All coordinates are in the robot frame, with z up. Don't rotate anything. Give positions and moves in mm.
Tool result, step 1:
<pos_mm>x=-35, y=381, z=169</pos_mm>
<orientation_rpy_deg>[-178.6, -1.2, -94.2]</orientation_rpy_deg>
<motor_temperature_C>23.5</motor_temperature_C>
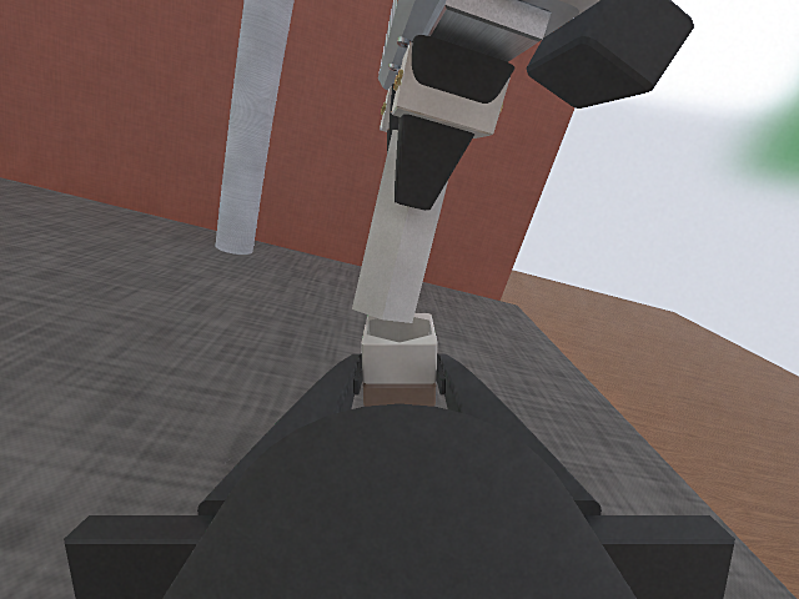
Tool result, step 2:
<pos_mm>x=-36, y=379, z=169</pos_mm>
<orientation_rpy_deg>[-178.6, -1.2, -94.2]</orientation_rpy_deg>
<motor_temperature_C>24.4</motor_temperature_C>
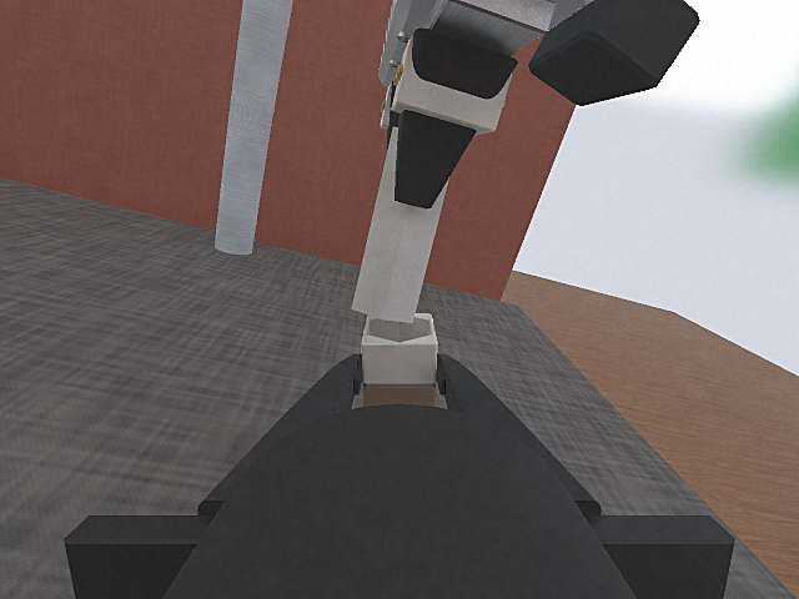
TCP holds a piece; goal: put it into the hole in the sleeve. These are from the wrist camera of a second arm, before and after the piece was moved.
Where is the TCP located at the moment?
x=-36, y=379, z=169
